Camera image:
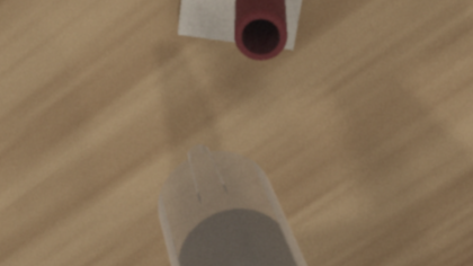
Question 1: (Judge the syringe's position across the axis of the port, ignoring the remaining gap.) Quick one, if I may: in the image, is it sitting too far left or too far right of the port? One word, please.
left
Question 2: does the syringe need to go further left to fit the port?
no
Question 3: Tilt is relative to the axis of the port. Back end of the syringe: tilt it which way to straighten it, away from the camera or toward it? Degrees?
Away from the camera, 4.6°
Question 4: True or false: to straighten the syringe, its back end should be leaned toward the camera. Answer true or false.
false
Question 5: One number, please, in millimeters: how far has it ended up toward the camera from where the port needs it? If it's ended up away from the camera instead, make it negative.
-7.4 mm
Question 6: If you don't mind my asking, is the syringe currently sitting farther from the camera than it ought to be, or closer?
farther
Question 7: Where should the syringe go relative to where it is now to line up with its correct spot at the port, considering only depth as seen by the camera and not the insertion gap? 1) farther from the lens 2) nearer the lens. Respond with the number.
2
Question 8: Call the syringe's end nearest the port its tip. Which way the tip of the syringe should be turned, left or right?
It should be turned to the right.
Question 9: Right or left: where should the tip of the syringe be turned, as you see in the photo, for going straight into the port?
right
